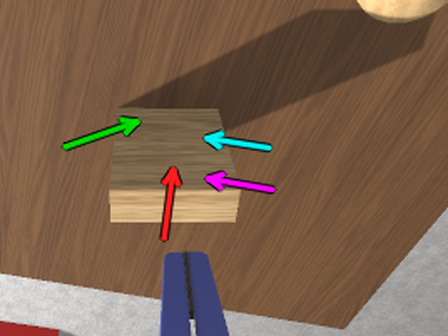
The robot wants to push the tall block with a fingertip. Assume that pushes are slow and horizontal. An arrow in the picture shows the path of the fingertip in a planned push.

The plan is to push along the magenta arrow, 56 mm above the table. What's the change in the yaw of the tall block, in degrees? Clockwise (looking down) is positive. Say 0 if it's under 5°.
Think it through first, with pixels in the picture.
The push goes from (272, 189) to (208, 178).
In the picture, it goes mostly left.
The center of mass is at (169, 159). Projected to the push's height, it's at (171, 173).
The push's line passes through the center of mass.
Pushing left, through the center of mass, slides it with almost no turn.
Answer: 0
